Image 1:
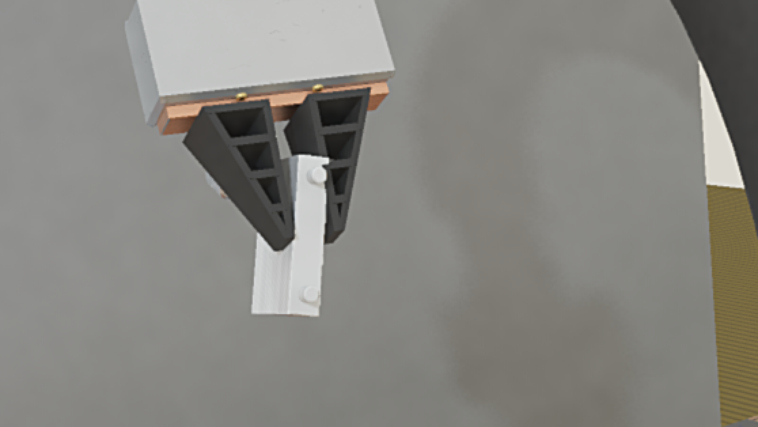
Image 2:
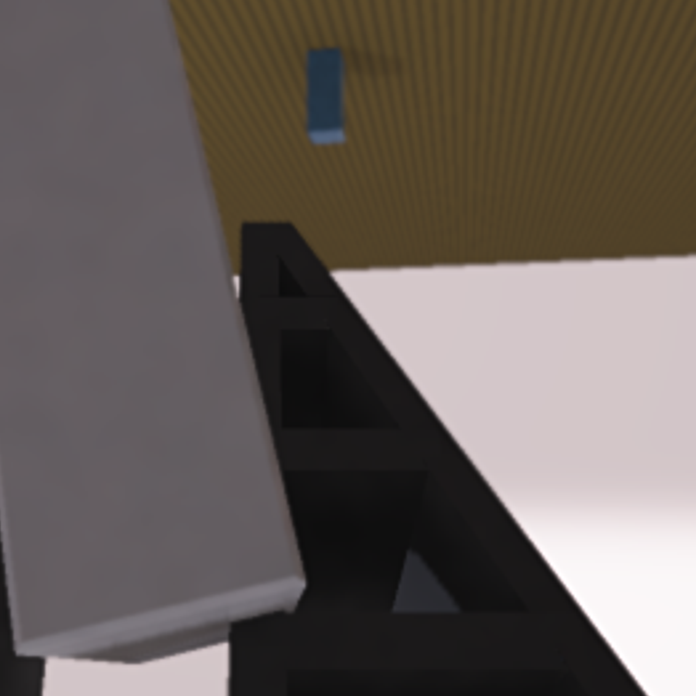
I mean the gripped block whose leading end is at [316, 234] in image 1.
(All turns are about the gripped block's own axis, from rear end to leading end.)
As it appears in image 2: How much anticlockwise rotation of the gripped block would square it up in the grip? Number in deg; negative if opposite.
-13

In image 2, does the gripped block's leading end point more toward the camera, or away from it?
away

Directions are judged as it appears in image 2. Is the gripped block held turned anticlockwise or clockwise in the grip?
anticlockwise

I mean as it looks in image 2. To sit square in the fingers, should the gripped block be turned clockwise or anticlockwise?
clockwise

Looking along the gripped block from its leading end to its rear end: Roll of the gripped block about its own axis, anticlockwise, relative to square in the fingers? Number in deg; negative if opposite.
-13
